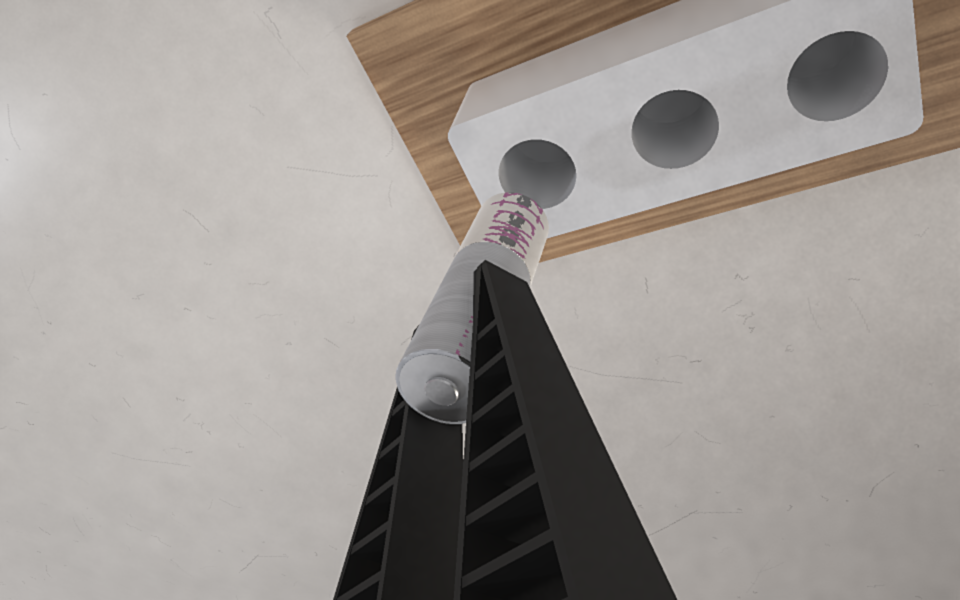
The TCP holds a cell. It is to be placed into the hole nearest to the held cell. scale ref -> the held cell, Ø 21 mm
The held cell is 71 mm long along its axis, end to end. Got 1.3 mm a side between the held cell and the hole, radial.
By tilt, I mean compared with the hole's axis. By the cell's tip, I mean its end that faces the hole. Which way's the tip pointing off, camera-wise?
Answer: Away from the camera.
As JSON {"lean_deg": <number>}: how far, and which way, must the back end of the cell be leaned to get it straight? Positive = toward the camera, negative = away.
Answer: {"lean_deg": -2}
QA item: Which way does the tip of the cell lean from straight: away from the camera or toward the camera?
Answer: The tip leans 2° away from the camera.
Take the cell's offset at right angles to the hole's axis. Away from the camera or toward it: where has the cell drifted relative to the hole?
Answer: Away from it
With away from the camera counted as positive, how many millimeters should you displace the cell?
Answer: -7 mm
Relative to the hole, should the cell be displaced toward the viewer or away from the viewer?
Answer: Toward the viewer
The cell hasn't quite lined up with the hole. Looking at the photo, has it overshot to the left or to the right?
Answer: It has overshot to the left.
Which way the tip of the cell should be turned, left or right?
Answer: It should be turned to the left.
